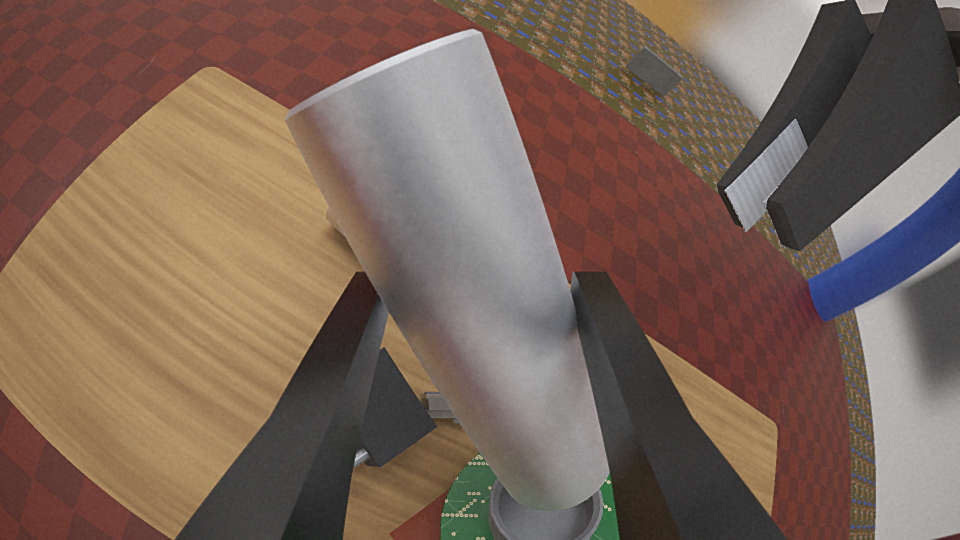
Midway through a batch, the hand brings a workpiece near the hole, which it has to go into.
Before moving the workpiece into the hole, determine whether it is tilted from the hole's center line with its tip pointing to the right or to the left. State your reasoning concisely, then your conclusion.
Tip at [555, 459]
50 mm back along its center line: [502, 344]
If it were straight, that would be at [585, 337]
The difference has a component of 78.9 px to the left
At about 4.62 px/mm, that's 78.9 / 4.62 = 17.1 mm
Its rear end leans asin(17.1 / 50) = 20° that way, so its tip points to the right
So: Right

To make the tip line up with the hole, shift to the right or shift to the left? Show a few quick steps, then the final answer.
Tip at [555, 459], hole at [547, 501]
Gap along the axis ≈ 31.4 mm
Pushed straight in, it lands at [543, 502]
Its miss has a component of 3.2 px to the left
Scale that way ≈ 2.79 px/mm
Offset = 3.2 / 2.79 = 1.1 mm
So: Right
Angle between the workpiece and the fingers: 90 degrees
